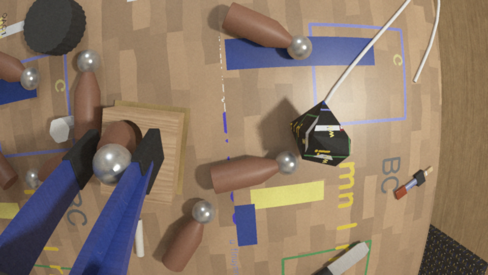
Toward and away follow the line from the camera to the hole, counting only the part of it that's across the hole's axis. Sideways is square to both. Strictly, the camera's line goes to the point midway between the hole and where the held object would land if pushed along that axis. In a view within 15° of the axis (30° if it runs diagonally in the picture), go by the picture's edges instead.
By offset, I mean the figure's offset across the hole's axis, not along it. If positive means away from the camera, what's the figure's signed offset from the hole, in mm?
+3 mm

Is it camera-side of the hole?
No.

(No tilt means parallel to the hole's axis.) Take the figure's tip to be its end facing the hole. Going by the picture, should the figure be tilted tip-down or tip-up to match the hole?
tip-down

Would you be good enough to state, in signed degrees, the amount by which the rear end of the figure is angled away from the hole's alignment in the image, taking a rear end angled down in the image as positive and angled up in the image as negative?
+10°

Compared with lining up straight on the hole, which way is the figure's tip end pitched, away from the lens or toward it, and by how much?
Away from the lens, 14°

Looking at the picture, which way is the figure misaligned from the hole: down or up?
Up

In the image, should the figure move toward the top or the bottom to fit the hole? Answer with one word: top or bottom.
bottom

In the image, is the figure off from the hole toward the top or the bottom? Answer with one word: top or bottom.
top
